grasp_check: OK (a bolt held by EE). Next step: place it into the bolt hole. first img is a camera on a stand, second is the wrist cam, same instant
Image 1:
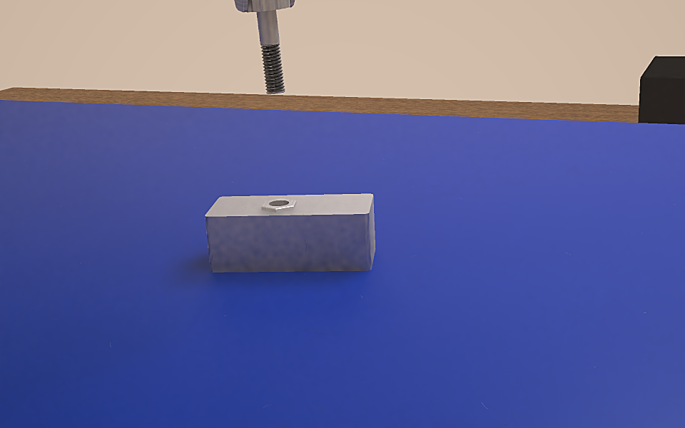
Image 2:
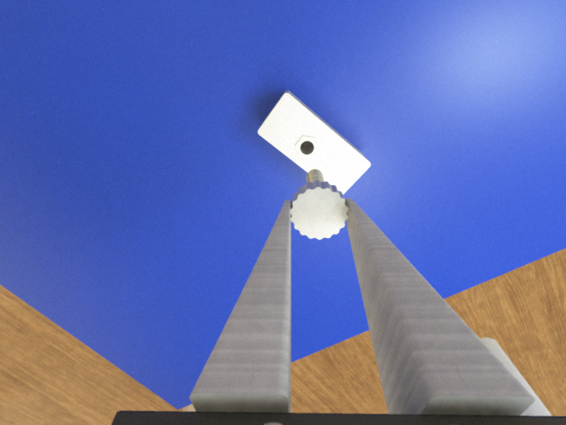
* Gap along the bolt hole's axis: 70 mm
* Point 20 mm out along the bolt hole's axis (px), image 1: (276,172)
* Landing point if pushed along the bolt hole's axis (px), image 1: (283,203)
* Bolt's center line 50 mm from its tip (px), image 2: (318,206)
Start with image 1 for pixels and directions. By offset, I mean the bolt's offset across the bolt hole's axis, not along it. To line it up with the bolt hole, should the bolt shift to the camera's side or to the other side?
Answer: the other side
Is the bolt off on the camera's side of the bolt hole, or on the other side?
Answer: the camera's side
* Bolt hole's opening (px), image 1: (278,203)
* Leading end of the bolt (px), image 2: (314,176)
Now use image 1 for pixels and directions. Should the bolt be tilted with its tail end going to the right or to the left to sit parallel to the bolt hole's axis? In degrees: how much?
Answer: Right, 3 degrees
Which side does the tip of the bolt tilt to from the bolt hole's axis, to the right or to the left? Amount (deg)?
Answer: Right, 3 degrees
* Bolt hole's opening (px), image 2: (307,147)
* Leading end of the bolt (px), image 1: (275,92)
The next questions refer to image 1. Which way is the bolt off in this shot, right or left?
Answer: It's off to the right.
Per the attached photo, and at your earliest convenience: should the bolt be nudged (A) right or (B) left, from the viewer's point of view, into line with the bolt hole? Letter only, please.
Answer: B
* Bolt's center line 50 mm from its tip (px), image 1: (265,7)
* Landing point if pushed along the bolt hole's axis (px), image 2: (309,150)
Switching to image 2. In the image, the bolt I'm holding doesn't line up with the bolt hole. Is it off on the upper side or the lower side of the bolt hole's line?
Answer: lower
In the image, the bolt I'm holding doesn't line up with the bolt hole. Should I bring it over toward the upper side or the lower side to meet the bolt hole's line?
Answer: upper
